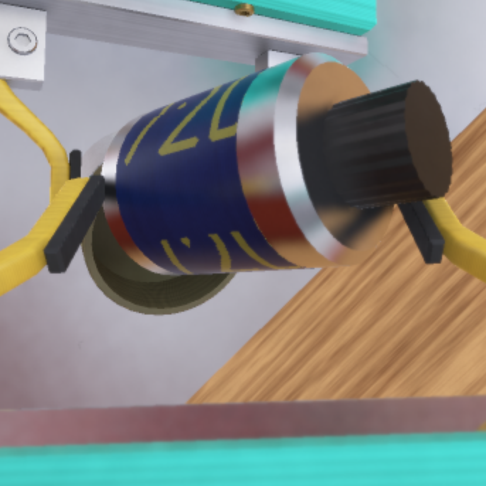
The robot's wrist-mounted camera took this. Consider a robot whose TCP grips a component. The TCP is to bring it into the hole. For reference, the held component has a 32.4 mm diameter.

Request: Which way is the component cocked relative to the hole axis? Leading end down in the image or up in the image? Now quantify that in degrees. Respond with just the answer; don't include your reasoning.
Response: 17° down
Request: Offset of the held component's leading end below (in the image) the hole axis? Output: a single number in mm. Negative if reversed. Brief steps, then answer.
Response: Leading end at [167, 193], hole at [173, 236]
Gap along the axis ≈ 10.4 mm
Pushed straight in, it lands at [156, 181]
Its miss has a component of 56.4 px up in the image
Scale that way ≈ 4.31 px/mm
Offset = 56.4 / 4.31 = 13.1 mm
Answer: -13.1
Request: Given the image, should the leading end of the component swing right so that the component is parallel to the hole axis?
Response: Yes
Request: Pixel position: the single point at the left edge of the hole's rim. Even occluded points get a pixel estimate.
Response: [92, 248]
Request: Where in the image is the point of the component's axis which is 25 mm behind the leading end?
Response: [262, 173]
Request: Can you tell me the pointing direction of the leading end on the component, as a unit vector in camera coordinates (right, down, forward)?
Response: [-0.78, 0.16, 0.60]
